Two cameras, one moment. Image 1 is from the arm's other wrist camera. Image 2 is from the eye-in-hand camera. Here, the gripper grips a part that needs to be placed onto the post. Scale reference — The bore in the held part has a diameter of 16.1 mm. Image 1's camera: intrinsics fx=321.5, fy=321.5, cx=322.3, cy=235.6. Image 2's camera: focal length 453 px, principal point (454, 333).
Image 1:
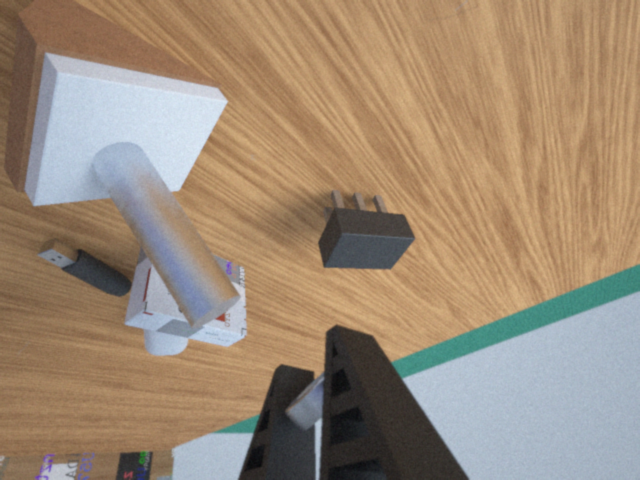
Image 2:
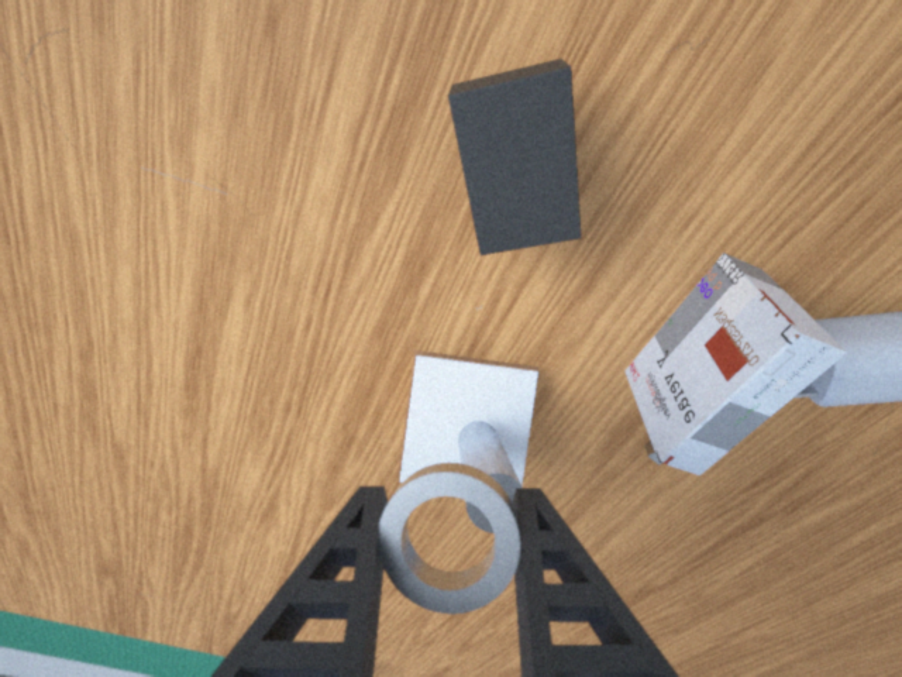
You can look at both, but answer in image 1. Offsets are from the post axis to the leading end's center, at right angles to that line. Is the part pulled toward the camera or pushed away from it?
pulled
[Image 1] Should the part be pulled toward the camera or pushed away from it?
pushed
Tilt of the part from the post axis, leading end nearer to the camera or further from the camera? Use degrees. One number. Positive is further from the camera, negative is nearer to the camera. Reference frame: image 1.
6
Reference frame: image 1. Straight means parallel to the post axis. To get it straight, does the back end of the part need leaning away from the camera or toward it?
Away from the camera
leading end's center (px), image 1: (321, 376)
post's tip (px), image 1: (217, 311)
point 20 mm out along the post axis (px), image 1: (257, 373)
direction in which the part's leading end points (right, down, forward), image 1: [-0.66, -0.71, 0.25]
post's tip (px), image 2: (496, 503)
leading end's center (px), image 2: (451, 527)
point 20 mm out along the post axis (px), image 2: (507, 542)
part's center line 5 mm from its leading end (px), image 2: (448, 541)
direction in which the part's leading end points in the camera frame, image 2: [0.09, -0.02, 1.00]
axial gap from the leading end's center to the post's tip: 30.3 mm
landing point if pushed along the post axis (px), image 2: (449, 471)
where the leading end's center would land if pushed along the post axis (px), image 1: (255, 281)
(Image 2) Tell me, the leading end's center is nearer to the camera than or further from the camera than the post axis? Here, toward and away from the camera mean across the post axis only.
nearer
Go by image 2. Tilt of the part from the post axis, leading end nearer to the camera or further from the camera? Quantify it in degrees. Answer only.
further, 2°
